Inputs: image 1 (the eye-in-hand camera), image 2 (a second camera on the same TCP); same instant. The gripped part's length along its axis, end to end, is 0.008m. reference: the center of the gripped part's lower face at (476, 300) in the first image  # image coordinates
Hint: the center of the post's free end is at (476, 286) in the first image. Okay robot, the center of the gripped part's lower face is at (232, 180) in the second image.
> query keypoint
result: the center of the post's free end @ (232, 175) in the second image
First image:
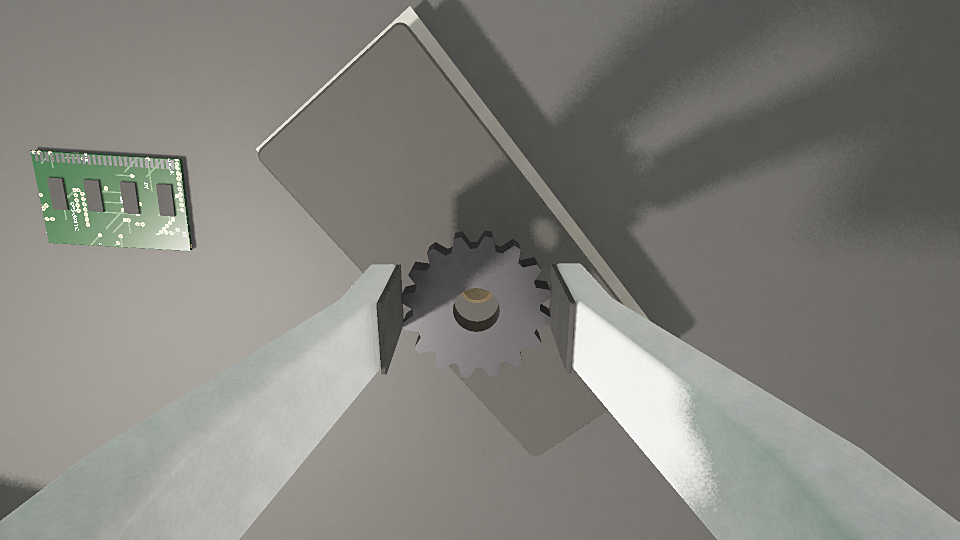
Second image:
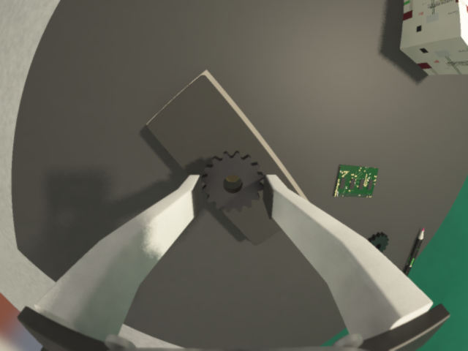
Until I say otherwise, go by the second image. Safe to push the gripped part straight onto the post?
Yes. It's lined up and straight, so slide it straight on.
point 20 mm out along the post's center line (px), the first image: (476, 309)
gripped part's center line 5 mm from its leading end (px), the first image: (476, 306)
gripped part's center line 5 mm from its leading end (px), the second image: (232, 182)
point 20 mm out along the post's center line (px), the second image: (232, 183)
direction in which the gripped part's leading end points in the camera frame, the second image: [-0.02, -0.32, 0.95]
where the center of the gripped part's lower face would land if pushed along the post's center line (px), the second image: (232, 175)
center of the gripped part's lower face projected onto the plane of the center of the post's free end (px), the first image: (476, 287)
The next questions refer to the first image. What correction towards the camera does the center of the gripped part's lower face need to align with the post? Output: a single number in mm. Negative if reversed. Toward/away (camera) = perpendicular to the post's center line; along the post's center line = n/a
+0.1
